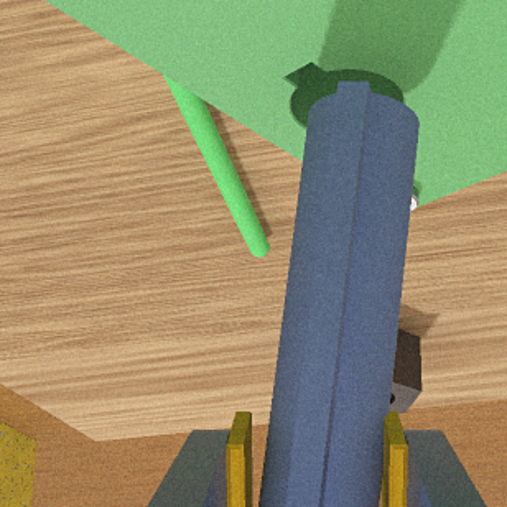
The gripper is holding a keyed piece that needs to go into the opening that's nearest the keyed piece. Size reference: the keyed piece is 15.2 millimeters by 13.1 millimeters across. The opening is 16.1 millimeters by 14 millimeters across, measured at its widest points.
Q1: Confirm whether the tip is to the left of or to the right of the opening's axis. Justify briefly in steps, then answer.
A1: Tip at (363, 120), opening at (347, 106)
Gap along the axis ≈ 4.6 mm
Pushed straight in, it lands at (363, 87)
Its miss has a component of 16.3 px right
Scale that way ≈ 8.3 px/mm
Offset = 16.3 / 8.3 = 2.0 mm
Answer: right

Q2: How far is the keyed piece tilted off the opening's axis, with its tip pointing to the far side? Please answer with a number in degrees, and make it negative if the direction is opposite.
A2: -5

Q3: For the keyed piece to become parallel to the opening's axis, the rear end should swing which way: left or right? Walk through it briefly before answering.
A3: Tip at (363, 120)
30 mm back along its center line: (335, 364)
If it were straight, that would be at (367, 357)
The difference has a component of 32.3 px left
At about 9.01 px/mm, that's 32.3 / 9.01 = 3.6 mm
Its rear end leans asin(3.6 / 30) = 7° that way, so its tip points right
Answer: right

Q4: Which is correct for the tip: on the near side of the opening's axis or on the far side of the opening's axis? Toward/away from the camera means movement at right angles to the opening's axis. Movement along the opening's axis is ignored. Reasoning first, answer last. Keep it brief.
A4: Tip at (363, 120), opening at (347, 106)
Gap along the axis ≈ 4.6 mm
Pushed straight in, it lands at (363, 87)
Its miss has a component of 17.7 px to the near side
Scale that way ≈ 4.99 px/mm
Offset = 17.7 / 4.99 = 3.5 mm
Answer: near side

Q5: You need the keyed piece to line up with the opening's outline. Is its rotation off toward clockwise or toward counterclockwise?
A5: It's off toward clockwise.

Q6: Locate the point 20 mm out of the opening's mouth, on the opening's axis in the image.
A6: (348, 253)

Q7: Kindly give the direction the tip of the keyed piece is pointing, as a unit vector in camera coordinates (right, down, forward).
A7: [0.12, -0.97, 0.20]
